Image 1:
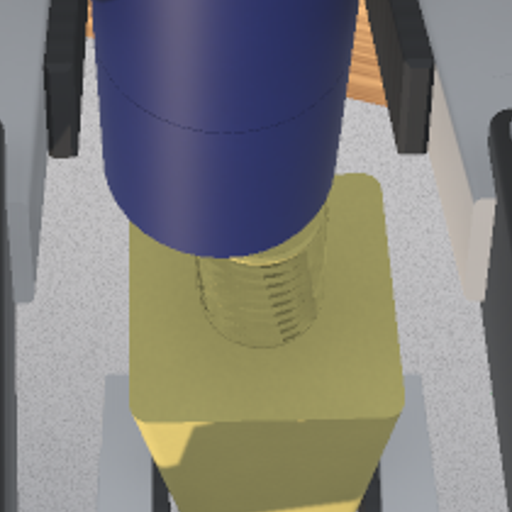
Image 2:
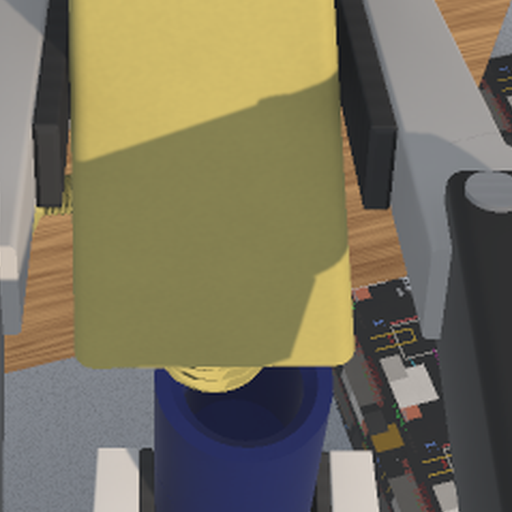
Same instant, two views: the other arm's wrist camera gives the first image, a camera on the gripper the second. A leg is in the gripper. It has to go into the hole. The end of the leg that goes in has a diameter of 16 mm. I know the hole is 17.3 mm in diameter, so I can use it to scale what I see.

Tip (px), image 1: [258, 200]
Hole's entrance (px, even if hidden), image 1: [218, 152]
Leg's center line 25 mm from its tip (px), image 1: [260, 298]
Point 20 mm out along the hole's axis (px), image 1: [216, 240]
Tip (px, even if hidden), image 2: [212, 342]
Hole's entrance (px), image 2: [243, 377]
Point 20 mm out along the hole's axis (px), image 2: [250, 304]
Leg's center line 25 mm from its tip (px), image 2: [209, 240]
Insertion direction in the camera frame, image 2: [0.04, 0.69, 0.72]
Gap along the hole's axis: 10.2 mm
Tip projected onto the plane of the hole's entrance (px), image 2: [210, 378]
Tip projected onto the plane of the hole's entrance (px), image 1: [261, 153]

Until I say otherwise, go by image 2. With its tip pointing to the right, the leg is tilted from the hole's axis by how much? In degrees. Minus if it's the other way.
3

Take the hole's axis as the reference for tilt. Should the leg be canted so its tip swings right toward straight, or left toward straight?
Left

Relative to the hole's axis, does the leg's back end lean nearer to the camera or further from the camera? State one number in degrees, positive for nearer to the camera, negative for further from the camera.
0

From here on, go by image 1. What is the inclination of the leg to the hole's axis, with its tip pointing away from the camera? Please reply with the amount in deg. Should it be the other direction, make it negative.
-1
